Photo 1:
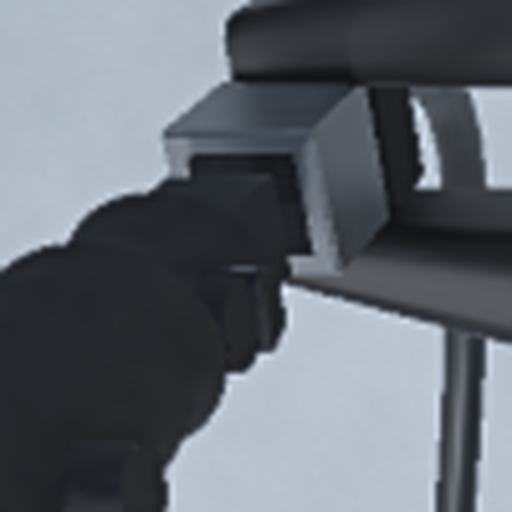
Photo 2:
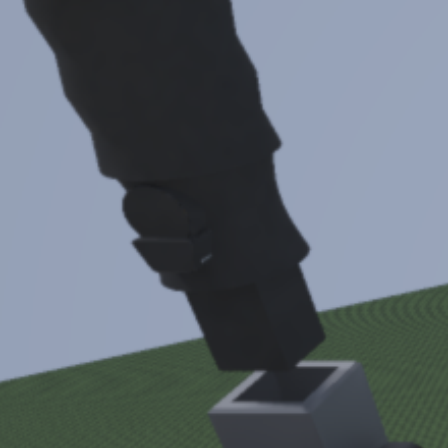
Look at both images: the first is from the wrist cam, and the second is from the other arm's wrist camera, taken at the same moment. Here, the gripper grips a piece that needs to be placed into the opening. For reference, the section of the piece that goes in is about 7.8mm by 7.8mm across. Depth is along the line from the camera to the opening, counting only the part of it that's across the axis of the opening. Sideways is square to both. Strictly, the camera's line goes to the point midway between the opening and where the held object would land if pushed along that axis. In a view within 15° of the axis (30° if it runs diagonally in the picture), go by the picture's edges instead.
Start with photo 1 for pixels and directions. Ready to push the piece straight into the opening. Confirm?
Yes. It's lined up and straight, so guide it straight in.
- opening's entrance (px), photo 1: (250, 205)
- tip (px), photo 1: (231, 223)
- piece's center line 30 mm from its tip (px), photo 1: (54, 398)
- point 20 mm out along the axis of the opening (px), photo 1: (143, 310)
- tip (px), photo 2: (275, 355)
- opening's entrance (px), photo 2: (286, 384)
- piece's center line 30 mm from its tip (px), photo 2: (164, 81)
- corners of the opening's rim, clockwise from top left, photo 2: (230, 402), (271, 366), (339, 366), (302, 402)
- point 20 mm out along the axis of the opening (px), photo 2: (219, 218)
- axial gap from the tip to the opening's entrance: 3.7 mm
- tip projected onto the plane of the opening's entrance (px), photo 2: (286, 384)
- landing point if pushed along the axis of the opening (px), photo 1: (250, 205)
